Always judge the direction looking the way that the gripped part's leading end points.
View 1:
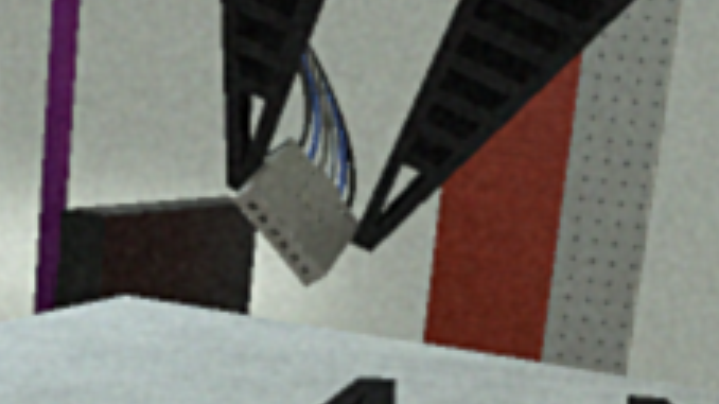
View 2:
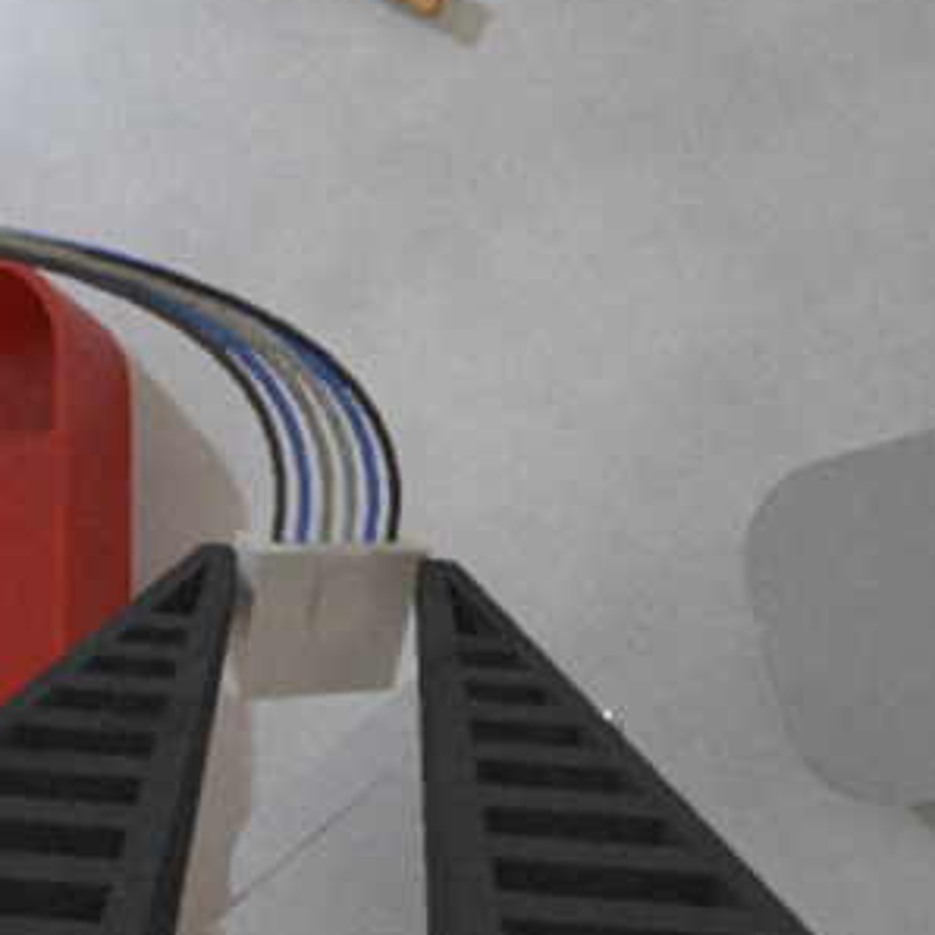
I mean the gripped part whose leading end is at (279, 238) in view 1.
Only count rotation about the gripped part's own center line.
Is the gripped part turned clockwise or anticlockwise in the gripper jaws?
anticlockwise

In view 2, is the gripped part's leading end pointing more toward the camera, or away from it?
away

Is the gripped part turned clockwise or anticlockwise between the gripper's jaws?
anticlockwise
